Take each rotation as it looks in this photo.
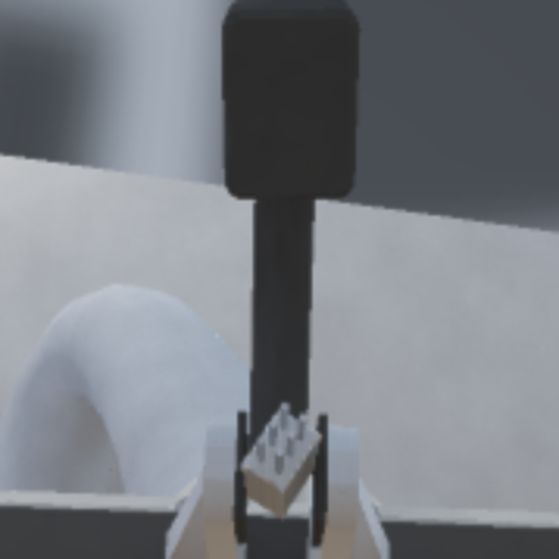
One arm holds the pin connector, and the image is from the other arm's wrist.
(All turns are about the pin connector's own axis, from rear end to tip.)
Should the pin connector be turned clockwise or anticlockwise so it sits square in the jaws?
Anticlockwise
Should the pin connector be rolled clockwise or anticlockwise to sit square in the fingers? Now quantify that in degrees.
31° anticlockwise
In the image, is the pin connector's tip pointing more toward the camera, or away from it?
Toward
